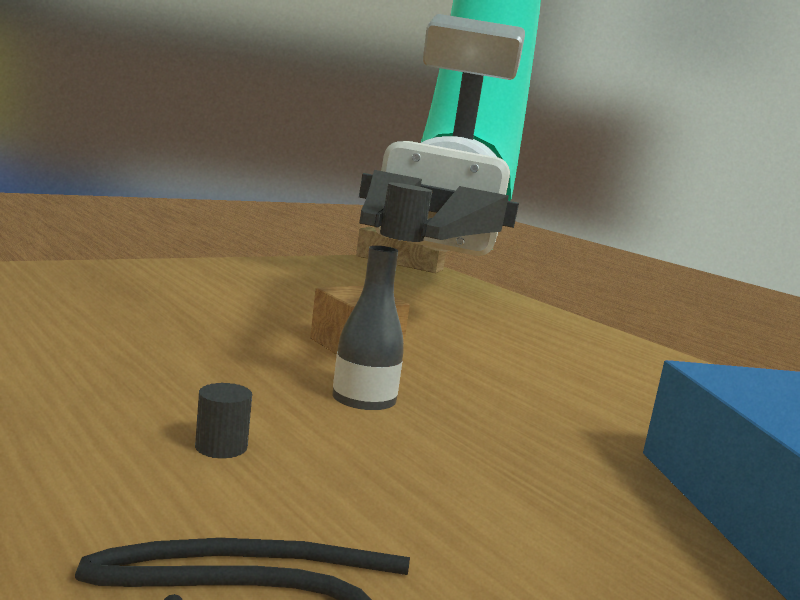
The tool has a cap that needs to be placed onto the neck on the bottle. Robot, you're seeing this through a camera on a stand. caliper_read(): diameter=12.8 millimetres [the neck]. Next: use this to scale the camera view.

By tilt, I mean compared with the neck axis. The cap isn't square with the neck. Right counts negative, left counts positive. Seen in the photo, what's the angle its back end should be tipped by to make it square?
2°
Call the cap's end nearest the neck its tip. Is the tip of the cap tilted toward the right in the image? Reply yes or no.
no
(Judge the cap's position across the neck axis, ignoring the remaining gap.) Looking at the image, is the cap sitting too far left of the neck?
No
